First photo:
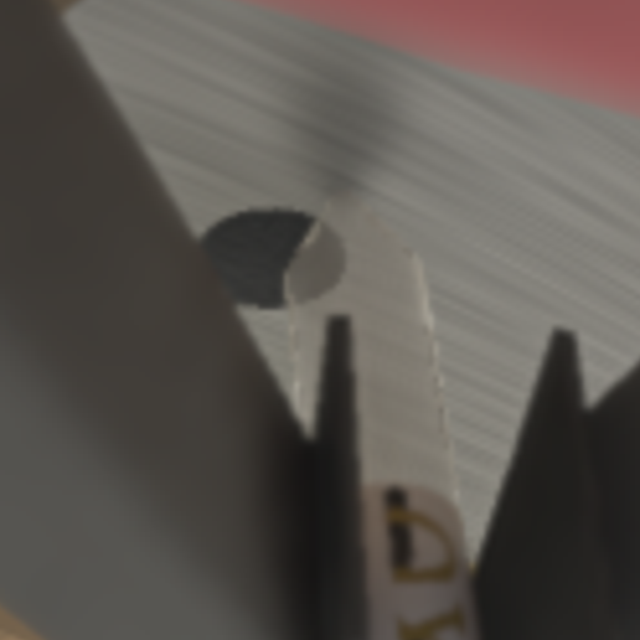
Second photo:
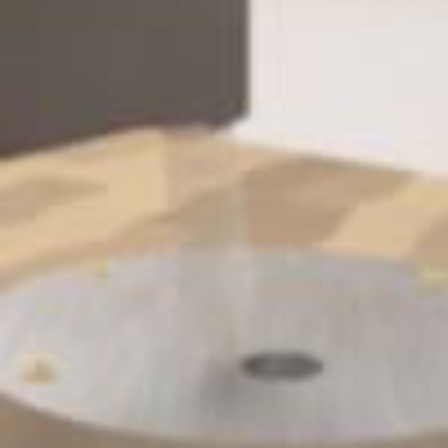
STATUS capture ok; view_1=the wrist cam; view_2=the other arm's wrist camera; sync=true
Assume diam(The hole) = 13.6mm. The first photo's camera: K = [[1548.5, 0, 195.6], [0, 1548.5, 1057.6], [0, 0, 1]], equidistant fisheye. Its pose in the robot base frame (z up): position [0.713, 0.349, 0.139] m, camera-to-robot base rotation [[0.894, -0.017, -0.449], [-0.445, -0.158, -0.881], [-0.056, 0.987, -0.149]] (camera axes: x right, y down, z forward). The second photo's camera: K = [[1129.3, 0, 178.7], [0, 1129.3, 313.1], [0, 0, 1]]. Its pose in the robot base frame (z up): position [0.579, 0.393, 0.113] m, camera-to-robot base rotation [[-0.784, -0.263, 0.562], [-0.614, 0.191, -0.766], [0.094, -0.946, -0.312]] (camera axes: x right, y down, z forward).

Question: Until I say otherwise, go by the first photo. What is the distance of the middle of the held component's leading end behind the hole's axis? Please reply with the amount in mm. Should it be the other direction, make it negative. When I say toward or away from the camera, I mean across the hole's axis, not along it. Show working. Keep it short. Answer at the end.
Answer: The first photo: leading end at (344, 203), hole at (270, 260)
The second photo: leading end at (220, 360), hole at (281, 365)
Let g be the gap along the axis, d the offset away from the first photo's camera, and s the offset to the right in the first photo
s ≈ 6.6 mm
In the first photo it looks -4.9 mm out along the axis: 0.73 g + 0.68 d - 0.02 s = -4.9
In the second photo it looks -9.8 mm across the axis (right is positive): 0.81 d - 0.59 s = -9.8
Solving: g = 0.3 mm, d = -7.3 mm
Final answer: -7.3
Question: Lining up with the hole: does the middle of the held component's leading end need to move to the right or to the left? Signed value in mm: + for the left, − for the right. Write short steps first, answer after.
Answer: Leading end at (344, 203), hole at (270, 260)
Gap along the axis ≈ 0.3 mm
Pushed straight in, it lands at (344, 201)
Its miss has a component of 77.0 px to the right
Scale that way ≈ 11.61 px/mm
Offset = 77.0 / 11.61 = 6.6 mm
Final answer: 6.6
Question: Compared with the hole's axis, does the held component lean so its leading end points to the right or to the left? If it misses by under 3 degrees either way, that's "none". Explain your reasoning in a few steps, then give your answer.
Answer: Leading end at (344, 203)
30 mm back along its center line: (377, 462)
If it were straight, that would be at (363, 483)
The difference has a component of 14.3 px to the right
At about 13.57 px/mm, that's 14.3 / 13.57 = 1.1 mm
Its tail end leans asin(1.1 / 30) = 2° that way, so its leading end points to the left
Final answer: none
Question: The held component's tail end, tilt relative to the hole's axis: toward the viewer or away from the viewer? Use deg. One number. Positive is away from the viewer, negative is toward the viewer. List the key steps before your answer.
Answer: If it were straight, the held component would be seen about 45° from end-on
It's seen about 40° from end-on
Its tail end leans 45 - 40 = 5° toward the viewer, so its leading end points away from the viewer
Final answer: -5
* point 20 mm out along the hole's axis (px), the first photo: (275, 434)
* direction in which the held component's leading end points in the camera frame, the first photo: [-0.02, -0.95, 0.32]
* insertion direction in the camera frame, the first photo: [0.00, -0.97, 0.24]
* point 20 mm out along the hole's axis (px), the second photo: (284, 242)
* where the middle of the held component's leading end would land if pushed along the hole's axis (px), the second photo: (220, 361)
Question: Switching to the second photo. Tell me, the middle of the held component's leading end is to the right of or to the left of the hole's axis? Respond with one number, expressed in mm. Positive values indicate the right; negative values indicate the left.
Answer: -9.7
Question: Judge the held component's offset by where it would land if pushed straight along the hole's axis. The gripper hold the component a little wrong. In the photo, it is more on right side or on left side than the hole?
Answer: Left side
